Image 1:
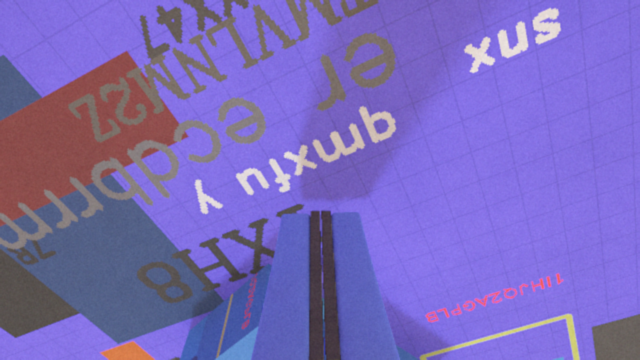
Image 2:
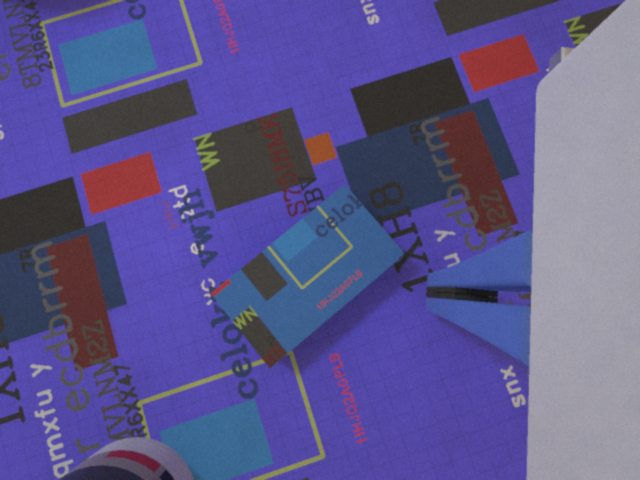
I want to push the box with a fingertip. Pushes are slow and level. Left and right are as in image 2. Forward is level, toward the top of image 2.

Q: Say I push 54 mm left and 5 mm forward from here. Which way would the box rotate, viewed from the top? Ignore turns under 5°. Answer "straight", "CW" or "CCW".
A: CCW
